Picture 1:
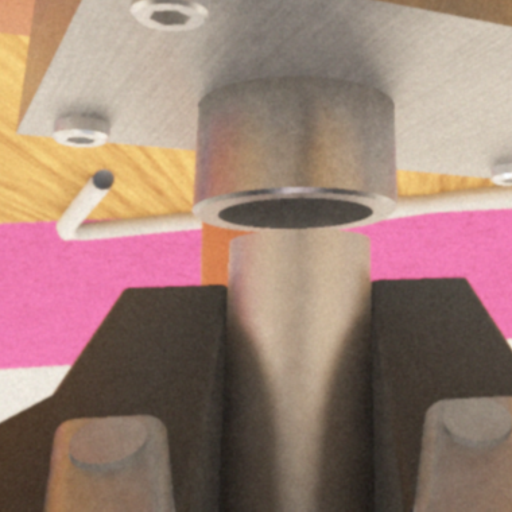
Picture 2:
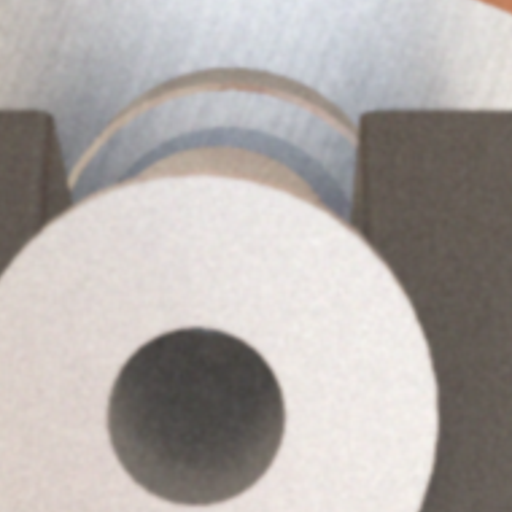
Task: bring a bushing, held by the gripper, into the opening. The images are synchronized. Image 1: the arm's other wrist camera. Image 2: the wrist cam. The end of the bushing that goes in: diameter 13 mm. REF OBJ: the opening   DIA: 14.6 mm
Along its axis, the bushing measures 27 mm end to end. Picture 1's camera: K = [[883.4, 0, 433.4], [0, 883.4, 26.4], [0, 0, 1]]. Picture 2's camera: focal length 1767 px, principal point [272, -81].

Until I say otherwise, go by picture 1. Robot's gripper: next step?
It's lined up and straight, so push it straight in.
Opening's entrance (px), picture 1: [296, 214]
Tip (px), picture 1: [300, 241]
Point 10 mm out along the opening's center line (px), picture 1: [295, 325]
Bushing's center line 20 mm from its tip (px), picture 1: [297, 480]
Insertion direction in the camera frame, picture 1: [-0.05, -0.92, 0.39]
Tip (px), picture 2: [217, 271]
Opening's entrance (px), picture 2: [227, 263]
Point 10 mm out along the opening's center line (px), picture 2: [221, 303]
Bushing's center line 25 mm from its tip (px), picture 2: [198, 401]
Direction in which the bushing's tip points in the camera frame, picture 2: [0.00, 0.00, 1.00]
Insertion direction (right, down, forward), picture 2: [0.00, 0.00, 1.00]
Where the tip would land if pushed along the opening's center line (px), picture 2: [219, 262]
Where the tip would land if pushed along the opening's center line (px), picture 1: [301, 214]
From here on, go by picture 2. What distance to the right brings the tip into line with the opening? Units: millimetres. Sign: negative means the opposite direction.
0.4
